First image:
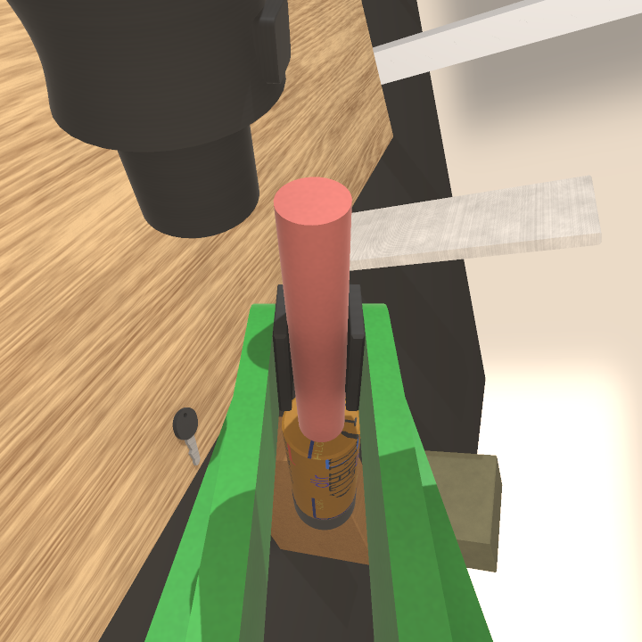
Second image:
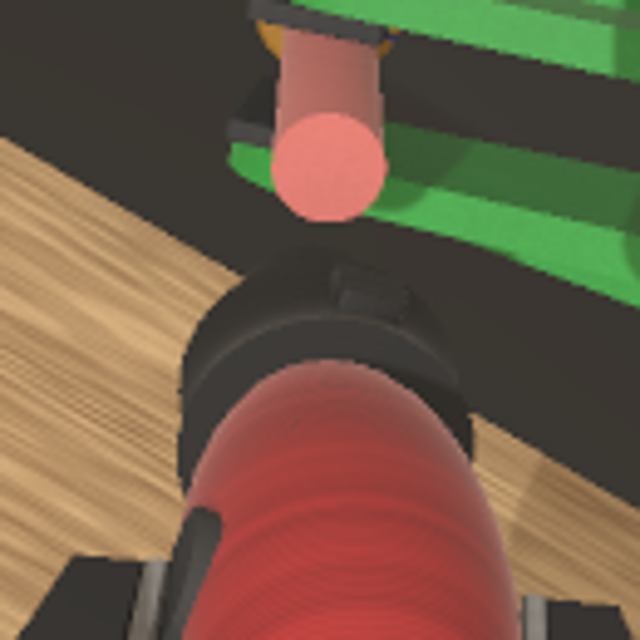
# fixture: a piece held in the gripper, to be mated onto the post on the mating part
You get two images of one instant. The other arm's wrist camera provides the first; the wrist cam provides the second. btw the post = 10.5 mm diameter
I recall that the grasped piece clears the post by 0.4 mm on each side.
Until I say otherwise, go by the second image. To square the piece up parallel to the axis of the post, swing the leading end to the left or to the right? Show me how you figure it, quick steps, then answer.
Leading end at (309, 319)
50 mm back along its center line: (342, 595)
If it were straight, that would be at (301, 591)
The difference has a component of 40.3 px to the right
At about 14.0 px/mm, that's 40.3 / 14.0 = 2.9 mm
Its tail end leans asin(2.9 / 50) = 3° that way, so its leading end points to the left
Answer: right
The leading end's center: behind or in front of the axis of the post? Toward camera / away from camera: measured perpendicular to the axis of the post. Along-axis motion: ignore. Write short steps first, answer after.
The second image: leading end at (309, 319), post at (328, 168)
The first image: leading end at (201, 198), post at (312, 199)
Let g be the gap along the axis, d the offset away from the second image's camera, and s the offset to the right in the second image
s ≈ -1.5 mm
In the second image it looks 14.1 mm out along the axis: 0.32 g + 0.95 d + 0.01 s = 14.1
In the first image it looks 0.7 mm out along the axis: 0.8 g - 0.08 d - 0.59 s = 0.7
Solving: g = 1.2 mm, d = 14.4 mm
Answer: behind
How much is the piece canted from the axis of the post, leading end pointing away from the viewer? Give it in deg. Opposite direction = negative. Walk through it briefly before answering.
If it were straight, the piece would be seen about 23° from end-on
It's seen about 23° from end-on
Its tail end leans 23 - 23 = 0°
Answer: 0
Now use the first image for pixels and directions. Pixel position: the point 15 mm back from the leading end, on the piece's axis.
(171, 86)
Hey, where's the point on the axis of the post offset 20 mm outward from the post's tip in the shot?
(306, 37)
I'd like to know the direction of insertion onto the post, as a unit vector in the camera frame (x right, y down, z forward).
[0.02, 0.64, 0.77]
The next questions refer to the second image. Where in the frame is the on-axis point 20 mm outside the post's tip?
(327, 246)
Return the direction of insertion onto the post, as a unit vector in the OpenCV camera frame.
[0.04, -0.44, 0.90]
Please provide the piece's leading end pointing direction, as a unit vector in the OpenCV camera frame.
[-0.02, -0.45, 0.89]
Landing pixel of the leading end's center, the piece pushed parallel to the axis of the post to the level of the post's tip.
(310, 314)
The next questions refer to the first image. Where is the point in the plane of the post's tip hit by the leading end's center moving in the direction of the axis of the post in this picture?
(203, 206)
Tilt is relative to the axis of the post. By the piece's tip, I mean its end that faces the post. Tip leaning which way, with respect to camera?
Away from the camera.
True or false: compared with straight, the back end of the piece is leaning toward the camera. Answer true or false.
true
